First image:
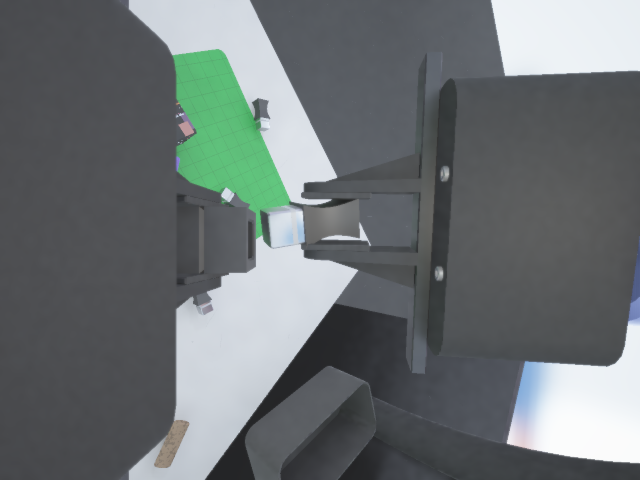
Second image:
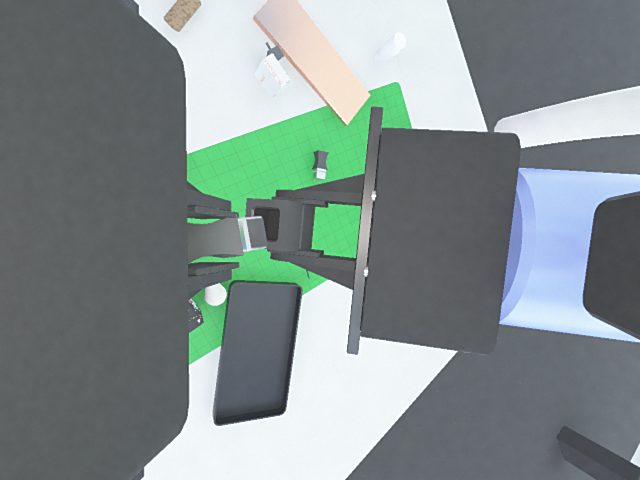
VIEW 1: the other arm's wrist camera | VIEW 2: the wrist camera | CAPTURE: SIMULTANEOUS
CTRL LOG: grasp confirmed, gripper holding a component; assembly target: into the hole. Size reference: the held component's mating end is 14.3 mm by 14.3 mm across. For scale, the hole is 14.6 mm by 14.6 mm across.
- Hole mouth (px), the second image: (264, 223)
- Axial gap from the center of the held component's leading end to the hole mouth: 5.4 mm

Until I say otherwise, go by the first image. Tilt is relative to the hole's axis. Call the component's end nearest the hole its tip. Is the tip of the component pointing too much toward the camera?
Yes
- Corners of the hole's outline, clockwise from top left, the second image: (253, 207), (278, 209), (276, 240), (250, 237)

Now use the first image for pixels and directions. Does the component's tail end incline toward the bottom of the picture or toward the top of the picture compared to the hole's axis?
Up

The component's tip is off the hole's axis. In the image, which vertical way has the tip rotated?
Down
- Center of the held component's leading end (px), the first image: (265, 228)

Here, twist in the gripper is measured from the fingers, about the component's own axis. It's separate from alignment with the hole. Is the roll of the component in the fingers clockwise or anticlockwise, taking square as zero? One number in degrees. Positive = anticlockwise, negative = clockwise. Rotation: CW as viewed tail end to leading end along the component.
6.1
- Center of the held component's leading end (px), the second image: (256, 233)

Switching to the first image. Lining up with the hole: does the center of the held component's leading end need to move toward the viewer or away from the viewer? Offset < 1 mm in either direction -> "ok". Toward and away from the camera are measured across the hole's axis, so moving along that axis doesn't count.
ok
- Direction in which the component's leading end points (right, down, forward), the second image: [0.69, -0.13, 0.72]
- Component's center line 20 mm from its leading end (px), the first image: (311, 221)
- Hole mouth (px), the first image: (251, 240)
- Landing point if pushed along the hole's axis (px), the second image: (263, 233)
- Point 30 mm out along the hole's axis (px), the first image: (327, 240)

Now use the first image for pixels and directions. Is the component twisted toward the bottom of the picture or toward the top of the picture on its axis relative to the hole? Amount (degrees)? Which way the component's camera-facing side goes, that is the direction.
13.8 deg down

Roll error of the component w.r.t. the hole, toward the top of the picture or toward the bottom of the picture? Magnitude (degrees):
13.8 deg down
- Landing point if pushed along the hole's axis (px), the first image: (251, 228)
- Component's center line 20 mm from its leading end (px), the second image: (215, 239)

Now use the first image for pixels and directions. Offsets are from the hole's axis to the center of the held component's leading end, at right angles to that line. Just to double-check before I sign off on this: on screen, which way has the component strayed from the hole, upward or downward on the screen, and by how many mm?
Upward, 4.6 mm

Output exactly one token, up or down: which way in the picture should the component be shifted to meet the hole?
down
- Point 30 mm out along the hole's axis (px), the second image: (217, 220)
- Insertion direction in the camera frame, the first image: [-1.00, 0.00, -0.07]

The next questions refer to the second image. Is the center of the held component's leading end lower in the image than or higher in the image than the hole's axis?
Lower

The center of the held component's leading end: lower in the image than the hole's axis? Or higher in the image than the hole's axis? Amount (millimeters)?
4.6 mm lower
